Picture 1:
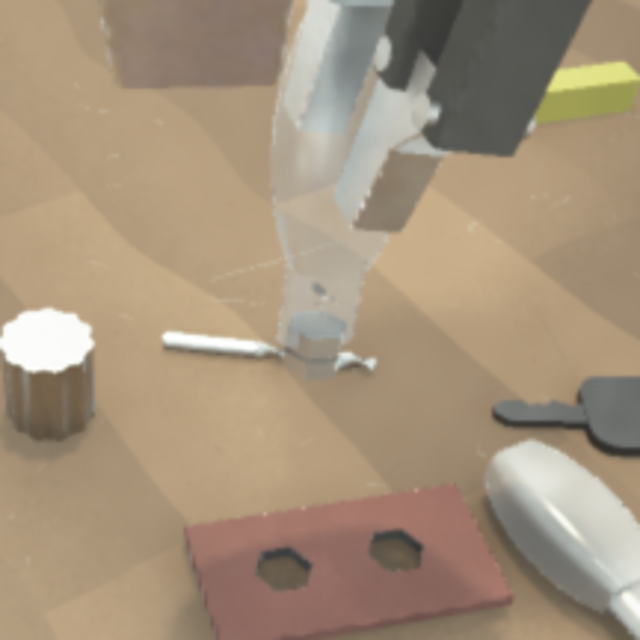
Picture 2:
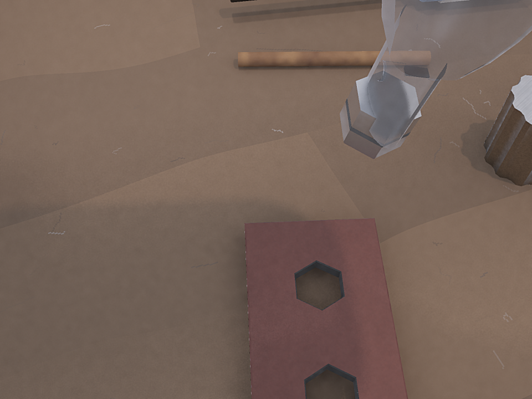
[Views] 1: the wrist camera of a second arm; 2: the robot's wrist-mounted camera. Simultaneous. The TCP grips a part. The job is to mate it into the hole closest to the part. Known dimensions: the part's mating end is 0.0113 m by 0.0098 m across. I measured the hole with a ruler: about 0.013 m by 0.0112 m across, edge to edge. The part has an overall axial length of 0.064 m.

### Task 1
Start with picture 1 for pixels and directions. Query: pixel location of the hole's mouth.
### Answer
(283, 568)
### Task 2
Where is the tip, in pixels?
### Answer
(311, 366)
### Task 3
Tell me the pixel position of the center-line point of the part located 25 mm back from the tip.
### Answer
(329, 240)
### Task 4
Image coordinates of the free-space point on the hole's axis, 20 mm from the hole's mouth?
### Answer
(293, 509)
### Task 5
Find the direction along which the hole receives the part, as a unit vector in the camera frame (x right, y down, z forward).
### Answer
[-0.03, 0.63, 0.78]
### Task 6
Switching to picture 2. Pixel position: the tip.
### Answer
(368, 132)
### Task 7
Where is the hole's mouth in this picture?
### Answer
(319, 284)
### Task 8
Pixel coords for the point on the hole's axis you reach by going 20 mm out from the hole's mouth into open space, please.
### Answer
(327, 244)
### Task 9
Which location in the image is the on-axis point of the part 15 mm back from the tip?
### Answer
(405, 70)
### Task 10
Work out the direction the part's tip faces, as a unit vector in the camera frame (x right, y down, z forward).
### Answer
[-0.20, 0.50, 0.84]
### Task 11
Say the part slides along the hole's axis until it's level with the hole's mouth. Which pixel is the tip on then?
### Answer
(331, 284)
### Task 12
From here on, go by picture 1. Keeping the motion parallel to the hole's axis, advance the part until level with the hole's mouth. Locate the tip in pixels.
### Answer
(279, 558)
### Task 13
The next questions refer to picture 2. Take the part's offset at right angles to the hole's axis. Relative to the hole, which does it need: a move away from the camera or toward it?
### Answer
toward
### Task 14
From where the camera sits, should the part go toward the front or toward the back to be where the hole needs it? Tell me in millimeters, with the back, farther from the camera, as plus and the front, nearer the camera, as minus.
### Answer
-0.9 mm
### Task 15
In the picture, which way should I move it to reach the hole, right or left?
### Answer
left
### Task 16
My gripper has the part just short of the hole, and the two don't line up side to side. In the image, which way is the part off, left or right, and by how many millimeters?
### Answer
Right, 2.9 mm
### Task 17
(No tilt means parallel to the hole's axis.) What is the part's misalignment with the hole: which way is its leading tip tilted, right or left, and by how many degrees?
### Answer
Left, 11 degrees
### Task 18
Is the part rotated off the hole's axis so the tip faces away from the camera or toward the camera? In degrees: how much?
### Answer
0 degrees
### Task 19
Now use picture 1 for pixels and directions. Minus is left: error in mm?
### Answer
-1.2 mm
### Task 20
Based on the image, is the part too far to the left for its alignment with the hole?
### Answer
Yes
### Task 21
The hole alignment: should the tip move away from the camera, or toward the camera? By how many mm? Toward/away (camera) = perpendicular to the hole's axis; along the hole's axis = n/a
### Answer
toward, 2.7 mm
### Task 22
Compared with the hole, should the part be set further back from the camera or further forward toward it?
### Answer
Further forward
